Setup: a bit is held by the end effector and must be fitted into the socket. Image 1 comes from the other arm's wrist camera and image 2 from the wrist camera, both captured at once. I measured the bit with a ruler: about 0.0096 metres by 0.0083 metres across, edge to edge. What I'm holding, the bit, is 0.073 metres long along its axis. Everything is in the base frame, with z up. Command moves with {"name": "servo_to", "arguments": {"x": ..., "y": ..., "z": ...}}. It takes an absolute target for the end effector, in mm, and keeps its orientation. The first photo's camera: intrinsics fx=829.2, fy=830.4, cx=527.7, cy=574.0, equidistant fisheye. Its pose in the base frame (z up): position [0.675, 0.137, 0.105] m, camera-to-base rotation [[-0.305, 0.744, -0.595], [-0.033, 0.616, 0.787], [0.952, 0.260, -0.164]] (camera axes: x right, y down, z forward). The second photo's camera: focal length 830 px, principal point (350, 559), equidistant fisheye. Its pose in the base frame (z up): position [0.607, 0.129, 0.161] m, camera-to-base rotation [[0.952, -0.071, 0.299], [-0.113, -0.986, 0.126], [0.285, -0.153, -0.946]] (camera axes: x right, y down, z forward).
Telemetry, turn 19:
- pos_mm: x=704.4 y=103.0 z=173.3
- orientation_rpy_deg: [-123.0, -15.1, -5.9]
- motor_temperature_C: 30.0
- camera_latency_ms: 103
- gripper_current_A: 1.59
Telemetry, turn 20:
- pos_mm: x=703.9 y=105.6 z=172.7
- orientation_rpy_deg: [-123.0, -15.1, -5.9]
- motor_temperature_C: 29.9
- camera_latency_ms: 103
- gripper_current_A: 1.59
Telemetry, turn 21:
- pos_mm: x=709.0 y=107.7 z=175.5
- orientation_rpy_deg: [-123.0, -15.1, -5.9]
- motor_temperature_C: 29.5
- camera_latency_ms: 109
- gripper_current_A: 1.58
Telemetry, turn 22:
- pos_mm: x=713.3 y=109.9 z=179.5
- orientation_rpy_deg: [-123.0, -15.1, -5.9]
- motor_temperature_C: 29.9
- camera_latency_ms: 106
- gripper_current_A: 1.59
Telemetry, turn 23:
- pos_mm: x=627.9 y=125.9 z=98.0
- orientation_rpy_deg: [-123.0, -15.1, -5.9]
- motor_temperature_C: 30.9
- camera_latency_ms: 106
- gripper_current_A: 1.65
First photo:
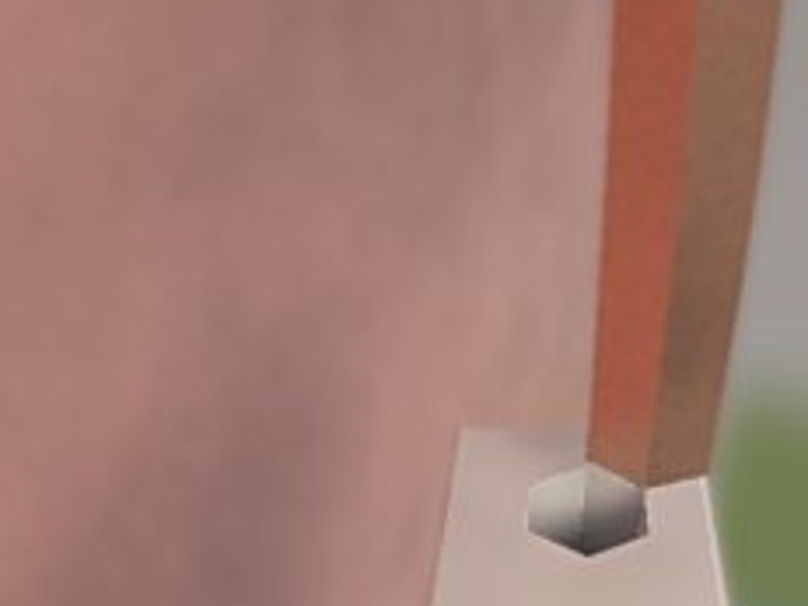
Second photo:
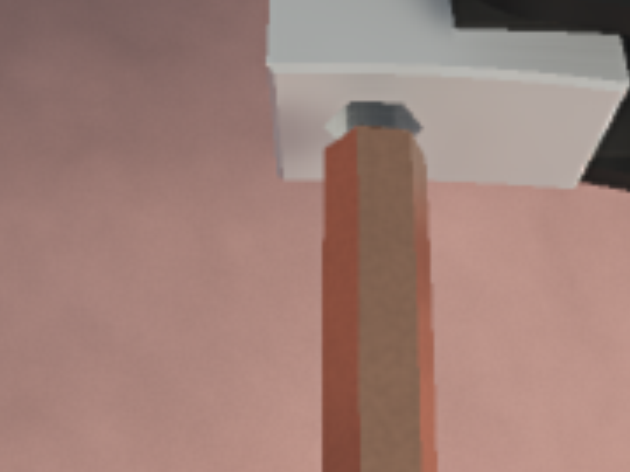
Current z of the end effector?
98.0
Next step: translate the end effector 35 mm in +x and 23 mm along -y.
{"name": "servo_to", "arguments": {"x": 662.9, "y": 102.9, "z": 98.0}}
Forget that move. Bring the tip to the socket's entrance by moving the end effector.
{"name": "servo_to", "arguments": {"x": 629.6, "y": 131.2, "z": 94.6}}
